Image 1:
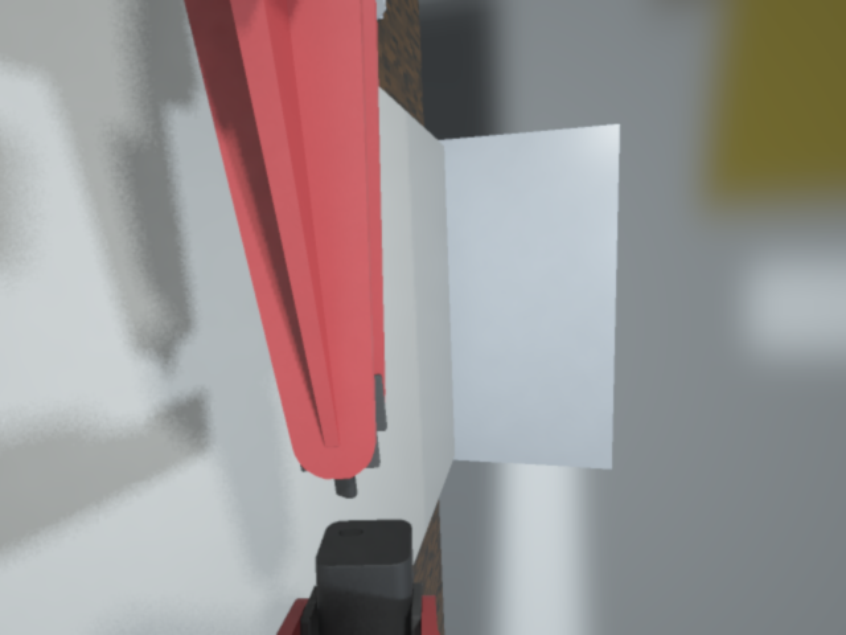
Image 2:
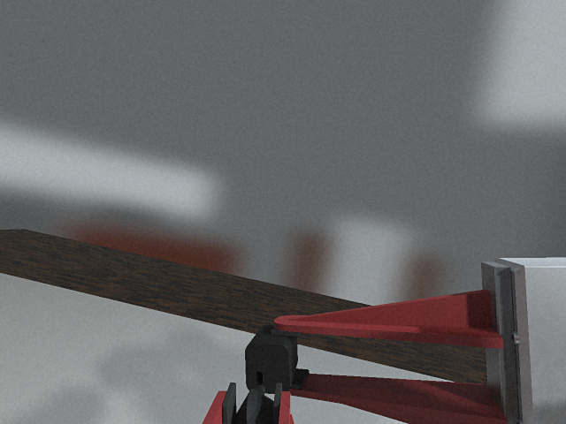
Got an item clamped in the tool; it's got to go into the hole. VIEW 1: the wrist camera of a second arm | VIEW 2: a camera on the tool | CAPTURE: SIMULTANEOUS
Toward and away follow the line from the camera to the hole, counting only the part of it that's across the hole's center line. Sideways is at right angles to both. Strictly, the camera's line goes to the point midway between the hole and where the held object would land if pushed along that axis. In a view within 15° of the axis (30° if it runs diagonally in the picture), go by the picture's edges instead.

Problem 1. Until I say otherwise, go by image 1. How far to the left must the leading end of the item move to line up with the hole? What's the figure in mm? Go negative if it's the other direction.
-1
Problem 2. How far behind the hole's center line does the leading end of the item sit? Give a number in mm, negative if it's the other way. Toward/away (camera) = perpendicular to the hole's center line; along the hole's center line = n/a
-3
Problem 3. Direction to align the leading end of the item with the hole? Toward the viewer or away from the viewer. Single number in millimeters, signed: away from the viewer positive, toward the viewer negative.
3
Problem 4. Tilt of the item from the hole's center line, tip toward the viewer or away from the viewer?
Away
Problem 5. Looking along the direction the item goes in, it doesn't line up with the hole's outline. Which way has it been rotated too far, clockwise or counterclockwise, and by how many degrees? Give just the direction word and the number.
clockwise 32
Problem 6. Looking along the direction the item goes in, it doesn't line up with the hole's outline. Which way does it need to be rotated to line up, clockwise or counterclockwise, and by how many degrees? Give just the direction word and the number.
counterclockwise 32
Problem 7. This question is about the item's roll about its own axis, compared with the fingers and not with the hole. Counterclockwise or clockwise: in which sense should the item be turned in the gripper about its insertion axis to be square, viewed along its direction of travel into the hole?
Counterclockwise
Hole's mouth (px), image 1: [350, 532]
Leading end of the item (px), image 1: [346, 493]
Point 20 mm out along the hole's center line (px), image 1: [347, 457]
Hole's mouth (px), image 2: [259, 378]
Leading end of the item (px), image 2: [259, 391]
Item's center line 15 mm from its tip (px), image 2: [255, 413]
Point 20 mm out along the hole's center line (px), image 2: [247, 401]
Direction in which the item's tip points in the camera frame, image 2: [0.04, -0.02, 1.00]
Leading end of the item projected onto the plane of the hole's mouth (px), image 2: [265, 378]
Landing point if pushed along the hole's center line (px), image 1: [348, 539]
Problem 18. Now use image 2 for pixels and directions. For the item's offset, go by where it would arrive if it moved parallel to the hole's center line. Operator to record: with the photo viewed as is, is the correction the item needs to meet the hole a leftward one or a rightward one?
Leftward
